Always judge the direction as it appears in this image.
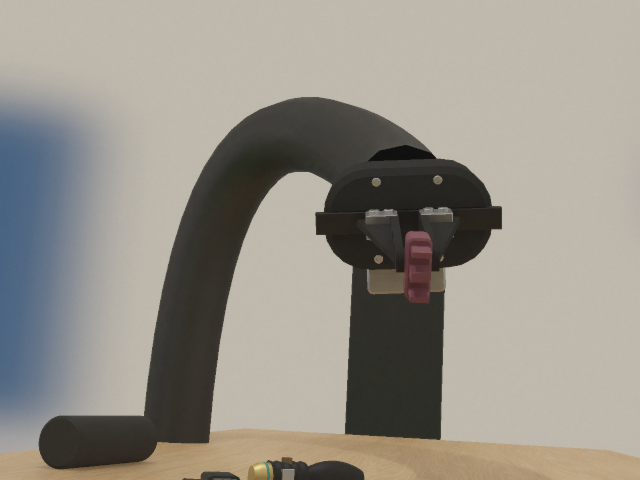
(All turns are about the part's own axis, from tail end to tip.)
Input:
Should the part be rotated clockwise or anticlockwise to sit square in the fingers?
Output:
anticlockwise
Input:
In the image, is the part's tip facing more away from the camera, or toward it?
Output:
toward
